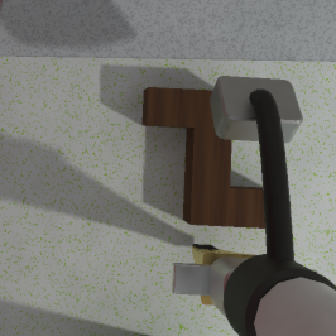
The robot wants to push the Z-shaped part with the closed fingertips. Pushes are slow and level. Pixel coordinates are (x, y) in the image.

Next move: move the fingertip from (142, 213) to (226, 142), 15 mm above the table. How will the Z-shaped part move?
It slides, and turns counterclockwise by about 25° (seen from above).
